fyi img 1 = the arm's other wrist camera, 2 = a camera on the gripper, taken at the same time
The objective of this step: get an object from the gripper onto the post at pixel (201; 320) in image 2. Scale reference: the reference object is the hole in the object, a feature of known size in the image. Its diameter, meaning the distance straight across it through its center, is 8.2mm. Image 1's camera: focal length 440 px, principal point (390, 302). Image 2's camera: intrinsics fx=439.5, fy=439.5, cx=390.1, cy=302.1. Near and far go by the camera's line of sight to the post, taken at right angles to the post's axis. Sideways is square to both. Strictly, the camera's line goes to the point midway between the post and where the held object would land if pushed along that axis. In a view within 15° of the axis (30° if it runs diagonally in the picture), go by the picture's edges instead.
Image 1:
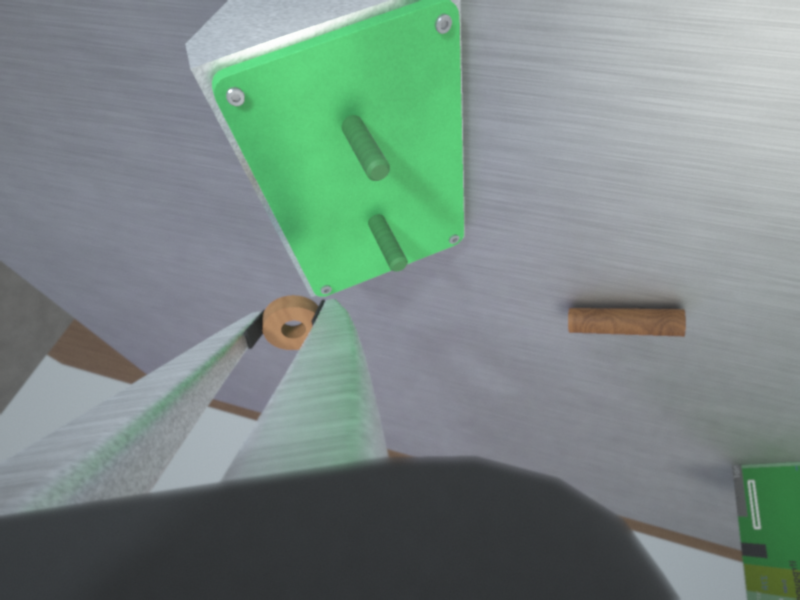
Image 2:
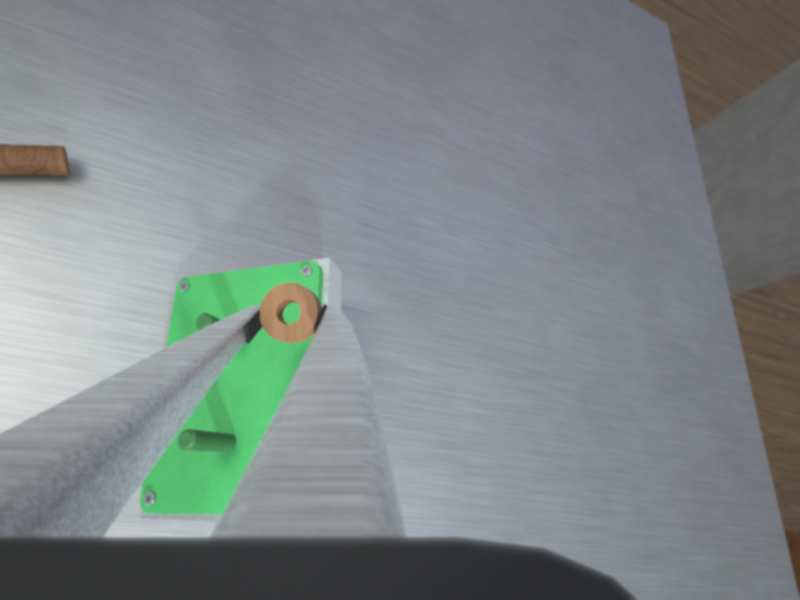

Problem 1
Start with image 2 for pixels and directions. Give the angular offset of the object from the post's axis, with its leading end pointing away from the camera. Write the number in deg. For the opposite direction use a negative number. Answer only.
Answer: 12.8

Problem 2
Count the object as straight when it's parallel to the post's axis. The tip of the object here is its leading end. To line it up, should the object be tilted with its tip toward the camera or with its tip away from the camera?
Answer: Tilt it 12.8° with its tip toward the camera.

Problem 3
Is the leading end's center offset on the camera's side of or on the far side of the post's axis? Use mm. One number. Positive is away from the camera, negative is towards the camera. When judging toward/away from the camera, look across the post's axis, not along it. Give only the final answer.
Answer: -37.4

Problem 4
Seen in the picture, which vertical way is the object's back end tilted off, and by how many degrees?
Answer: Down, 7.0°

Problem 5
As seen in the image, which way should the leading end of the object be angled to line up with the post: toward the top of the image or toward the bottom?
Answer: bottom
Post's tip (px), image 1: (399, 266)
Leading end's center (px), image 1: (293, 316)
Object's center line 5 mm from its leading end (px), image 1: (293, 326)
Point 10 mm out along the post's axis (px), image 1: (410, 286)
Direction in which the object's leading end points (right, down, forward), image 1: [-0.19, -0.65, 0.74]
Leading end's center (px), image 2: (294, 314)
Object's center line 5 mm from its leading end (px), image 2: (289, 312)
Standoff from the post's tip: 6.0 mm
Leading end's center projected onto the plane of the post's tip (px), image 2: (302, 319)
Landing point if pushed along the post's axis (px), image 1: (289, 303)
